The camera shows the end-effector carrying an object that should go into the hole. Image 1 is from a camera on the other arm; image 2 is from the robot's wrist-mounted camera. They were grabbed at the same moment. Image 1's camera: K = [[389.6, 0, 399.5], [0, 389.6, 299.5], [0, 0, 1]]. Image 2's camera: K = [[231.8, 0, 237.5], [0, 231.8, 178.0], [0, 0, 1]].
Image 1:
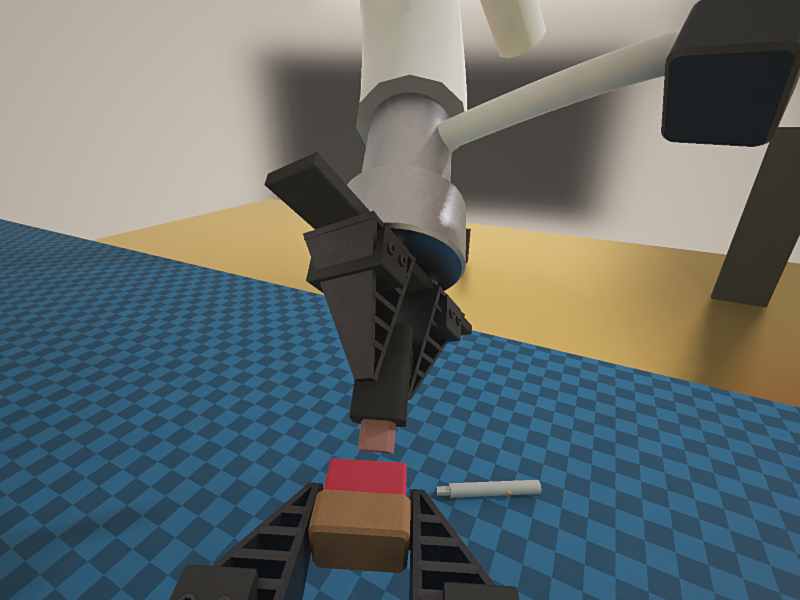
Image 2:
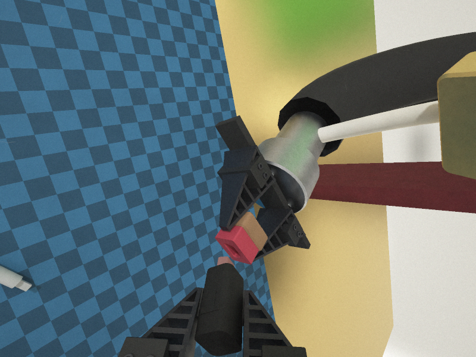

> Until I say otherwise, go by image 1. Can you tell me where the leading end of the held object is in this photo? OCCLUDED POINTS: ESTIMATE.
(375, 451)
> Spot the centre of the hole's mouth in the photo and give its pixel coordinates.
(368, 478)
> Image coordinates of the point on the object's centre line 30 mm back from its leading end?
(383, 370)
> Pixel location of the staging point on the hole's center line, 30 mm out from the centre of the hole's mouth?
(376, 412)
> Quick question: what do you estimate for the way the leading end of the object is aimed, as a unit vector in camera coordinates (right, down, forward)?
[-0.08, 0.88, -0.46]
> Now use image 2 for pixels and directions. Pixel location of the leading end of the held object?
(227, 262)
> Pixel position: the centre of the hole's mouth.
(232, 251)
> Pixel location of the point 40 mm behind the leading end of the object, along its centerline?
(220, 328)
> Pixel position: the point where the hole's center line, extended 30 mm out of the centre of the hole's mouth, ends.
(207, 292)
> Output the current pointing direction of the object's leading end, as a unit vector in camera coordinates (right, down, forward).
[0.05, -0.50, 0.87]
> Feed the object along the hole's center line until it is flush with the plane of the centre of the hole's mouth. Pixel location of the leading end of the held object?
(234, 250)
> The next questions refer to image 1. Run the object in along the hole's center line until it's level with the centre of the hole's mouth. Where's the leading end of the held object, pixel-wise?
(372, 474)
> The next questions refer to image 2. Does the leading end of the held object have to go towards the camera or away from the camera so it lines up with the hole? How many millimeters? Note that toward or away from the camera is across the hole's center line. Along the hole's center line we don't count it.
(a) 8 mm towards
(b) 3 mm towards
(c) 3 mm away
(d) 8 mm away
c
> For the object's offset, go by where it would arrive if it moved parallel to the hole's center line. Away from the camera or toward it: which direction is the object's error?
Toward the camera.
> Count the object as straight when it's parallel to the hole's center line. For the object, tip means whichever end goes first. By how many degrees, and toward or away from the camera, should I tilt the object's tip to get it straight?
26.2 degrees, toward the camera.
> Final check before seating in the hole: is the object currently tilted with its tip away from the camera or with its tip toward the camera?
It is tilted with its tip 26.2° away from the camera.
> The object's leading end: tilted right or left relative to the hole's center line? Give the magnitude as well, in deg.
left, 20.2°
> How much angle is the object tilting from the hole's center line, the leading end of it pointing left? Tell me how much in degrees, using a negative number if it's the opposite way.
+20.2
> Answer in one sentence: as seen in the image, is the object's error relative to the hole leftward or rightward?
Its error is rightward.
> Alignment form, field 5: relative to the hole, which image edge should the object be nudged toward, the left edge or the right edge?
Left edge
